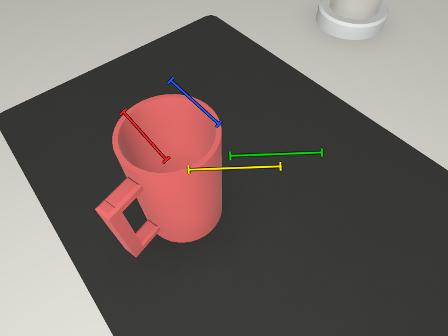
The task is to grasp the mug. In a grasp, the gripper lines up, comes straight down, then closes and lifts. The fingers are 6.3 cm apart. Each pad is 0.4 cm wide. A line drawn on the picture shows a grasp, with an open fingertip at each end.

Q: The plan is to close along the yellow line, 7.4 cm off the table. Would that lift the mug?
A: Yes.
